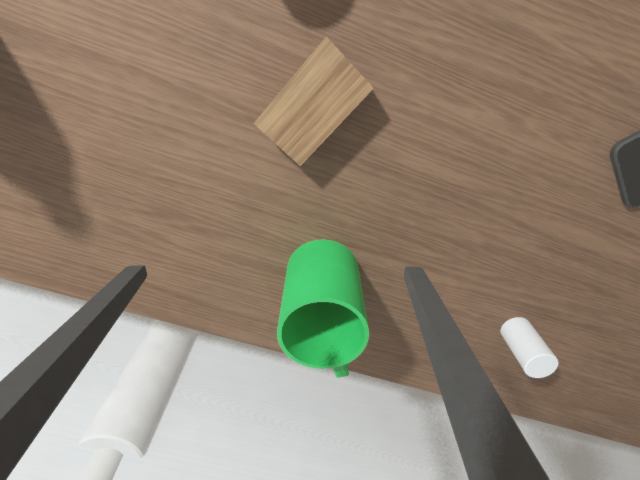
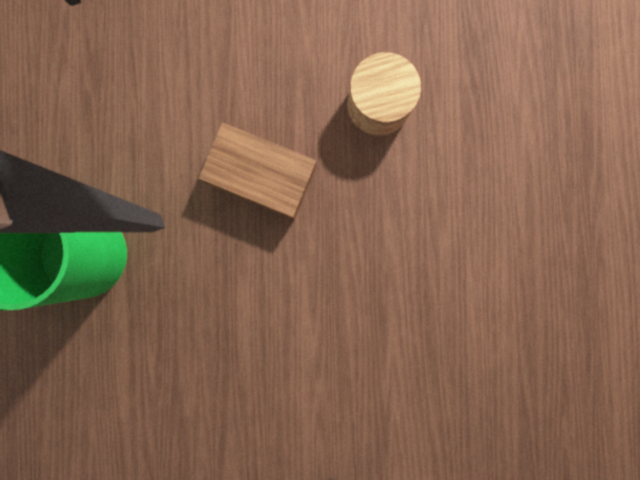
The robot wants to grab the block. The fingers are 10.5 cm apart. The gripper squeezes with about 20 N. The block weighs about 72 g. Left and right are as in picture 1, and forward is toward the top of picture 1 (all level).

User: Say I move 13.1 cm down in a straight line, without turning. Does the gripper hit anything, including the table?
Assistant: No.
